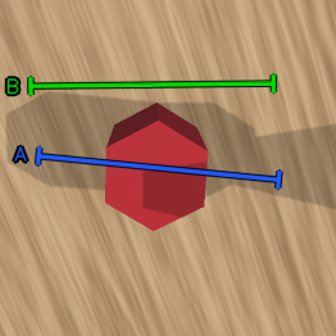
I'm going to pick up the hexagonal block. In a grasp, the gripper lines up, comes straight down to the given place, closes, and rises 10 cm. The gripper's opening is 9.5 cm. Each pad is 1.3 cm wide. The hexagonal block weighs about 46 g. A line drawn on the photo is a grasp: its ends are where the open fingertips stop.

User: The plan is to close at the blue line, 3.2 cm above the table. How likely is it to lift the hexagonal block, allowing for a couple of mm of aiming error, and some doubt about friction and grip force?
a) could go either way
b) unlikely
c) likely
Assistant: c
